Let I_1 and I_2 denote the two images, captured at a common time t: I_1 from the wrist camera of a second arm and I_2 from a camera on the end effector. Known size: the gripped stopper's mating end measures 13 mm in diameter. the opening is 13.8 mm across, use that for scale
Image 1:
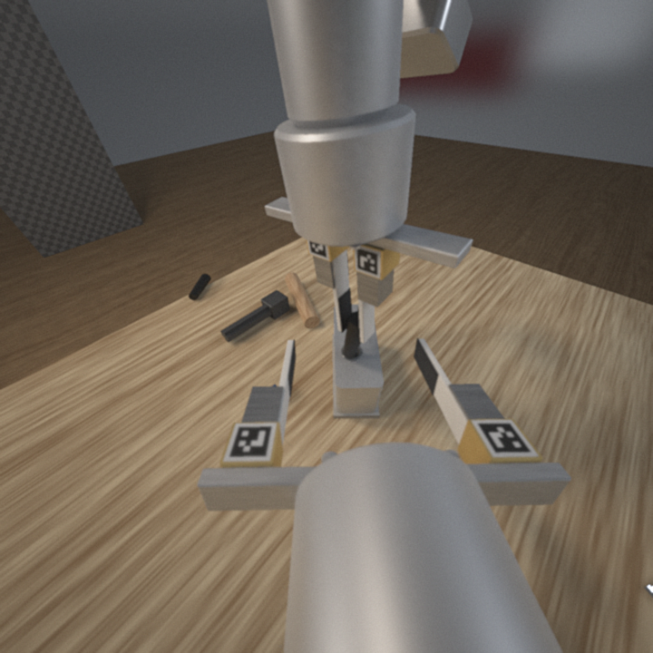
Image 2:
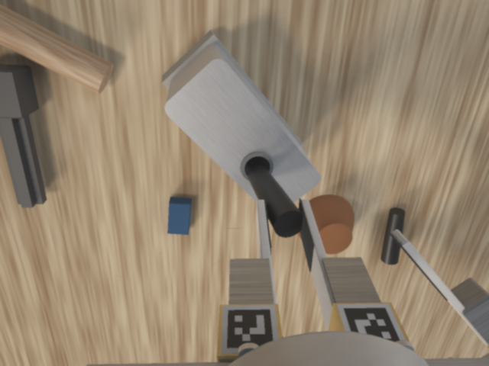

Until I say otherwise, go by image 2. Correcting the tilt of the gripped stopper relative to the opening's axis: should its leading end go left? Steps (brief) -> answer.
Leading end at (257, 175)
30 mm back along its center line: (276, 204)
If it were straight, that would be at (268, 205)
The difference has a component of 8.0 px right
At about 2.19 px/mm, that's 8.0 / 2.19 = 3.7 mm
Its rear end leans asin(3.7 / 30) = 7° that way, so its leading end points left
Answer: no

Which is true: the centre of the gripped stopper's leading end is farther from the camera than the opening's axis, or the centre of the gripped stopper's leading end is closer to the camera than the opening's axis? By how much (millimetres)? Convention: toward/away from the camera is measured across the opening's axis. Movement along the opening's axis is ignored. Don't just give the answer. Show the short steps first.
Image 2: leading end at (257, 175), opening at (257, 168)
Image 1: leading end at (349, 353), opening at (351, 351)
Let g be the gap along the axis, d the offset away from image 2's camera, and s the offset to the right in image 2
s ≈ -0.9 mm
In image 2 it looks 3.6 mm out along the axis: 0.48 g + 0.88 d = 3.6
In image 1 it looks -1.8 mm out along the axis: 0.58 g - 0.79 d - 0.2 s = -1.8
Solving: g = 1.2 mm, d = 3.4 mm
Answer: farther, 3.4 mm
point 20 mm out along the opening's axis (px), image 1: (352, 336)
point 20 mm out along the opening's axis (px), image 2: (264, 186)
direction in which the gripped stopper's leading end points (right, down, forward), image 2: [-0.26, -0.47, 0.84]
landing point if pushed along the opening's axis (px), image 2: (257, 173)
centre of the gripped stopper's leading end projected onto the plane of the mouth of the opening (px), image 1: (349, 353)
